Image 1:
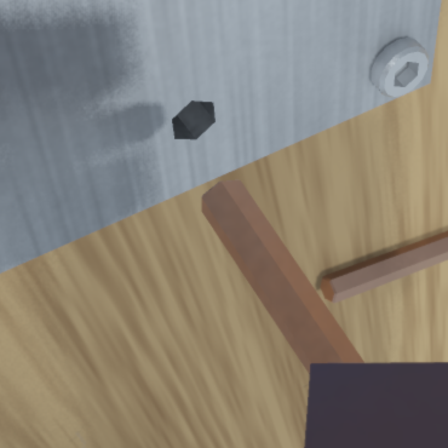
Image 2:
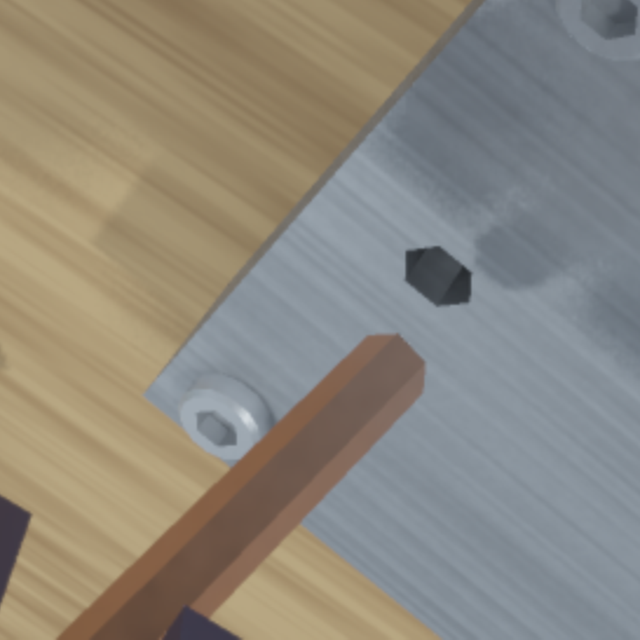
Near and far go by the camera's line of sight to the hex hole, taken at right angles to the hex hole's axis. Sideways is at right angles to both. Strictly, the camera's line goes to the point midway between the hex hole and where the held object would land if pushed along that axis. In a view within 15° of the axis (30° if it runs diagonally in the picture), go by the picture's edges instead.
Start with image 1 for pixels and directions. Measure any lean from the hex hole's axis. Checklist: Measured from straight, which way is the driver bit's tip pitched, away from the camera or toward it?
The tip is pitched 8.6° toward the camera.
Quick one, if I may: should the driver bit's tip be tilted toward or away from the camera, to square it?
Away
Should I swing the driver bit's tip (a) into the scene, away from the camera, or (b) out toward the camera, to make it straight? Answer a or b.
a
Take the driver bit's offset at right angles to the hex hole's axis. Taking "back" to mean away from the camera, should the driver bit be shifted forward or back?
back
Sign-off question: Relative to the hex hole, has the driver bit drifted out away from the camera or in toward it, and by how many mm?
In toward the camera, 1.4 mm
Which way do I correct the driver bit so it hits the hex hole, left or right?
right
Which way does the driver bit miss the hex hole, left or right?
left
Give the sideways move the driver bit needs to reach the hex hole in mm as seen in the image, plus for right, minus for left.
+2.4 mm
